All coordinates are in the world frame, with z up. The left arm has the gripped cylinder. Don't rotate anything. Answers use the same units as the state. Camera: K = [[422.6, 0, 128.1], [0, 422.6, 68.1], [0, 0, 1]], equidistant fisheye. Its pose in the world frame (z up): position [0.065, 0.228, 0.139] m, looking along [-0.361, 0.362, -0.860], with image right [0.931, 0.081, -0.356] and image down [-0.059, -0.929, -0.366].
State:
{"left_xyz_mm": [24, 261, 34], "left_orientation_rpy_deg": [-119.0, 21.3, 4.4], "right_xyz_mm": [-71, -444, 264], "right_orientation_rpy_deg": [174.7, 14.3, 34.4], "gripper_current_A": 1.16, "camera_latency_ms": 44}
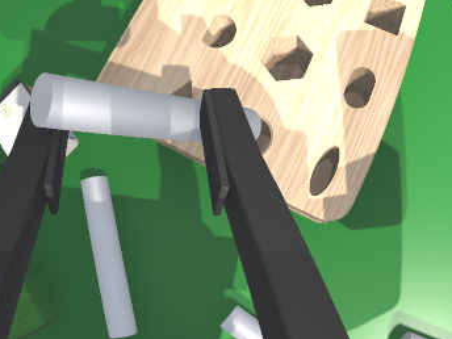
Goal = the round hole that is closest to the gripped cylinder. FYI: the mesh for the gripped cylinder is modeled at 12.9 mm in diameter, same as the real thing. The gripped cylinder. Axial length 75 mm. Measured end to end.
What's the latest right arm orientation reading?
[174.7, 14.3, 34.4]
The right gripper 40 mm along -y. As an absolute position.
[-71, -484, 264]
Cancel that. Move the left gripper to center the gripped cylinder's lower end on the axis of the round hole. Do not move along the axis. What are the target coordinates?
[24, 261, 34]
